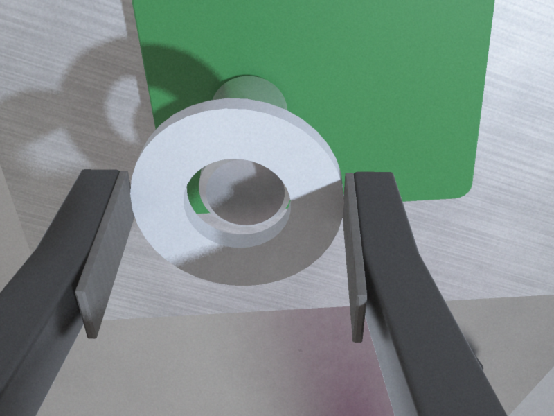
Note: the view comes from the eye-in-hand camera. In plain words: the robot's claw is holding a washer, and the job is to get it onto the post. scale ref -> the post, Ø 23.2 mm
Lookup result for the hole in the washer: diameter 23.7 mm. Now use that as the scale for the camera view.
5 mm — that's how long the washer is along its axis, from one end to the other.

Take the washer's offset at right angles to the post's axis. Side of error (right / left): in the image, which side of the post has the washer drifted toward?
Left
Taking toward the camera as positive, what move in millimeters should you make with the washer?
-7.6 mm
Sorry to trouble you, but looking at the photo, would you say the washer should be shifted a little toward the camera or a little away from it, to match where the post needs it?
away
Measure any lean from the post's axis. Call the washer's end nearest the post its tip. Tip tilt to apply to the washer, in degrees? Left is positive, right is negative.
+2.8°
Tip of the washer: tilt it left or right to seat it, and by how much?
Left by 2.8°
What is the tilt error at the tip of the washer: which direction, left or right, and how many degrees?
Right, 2.8°
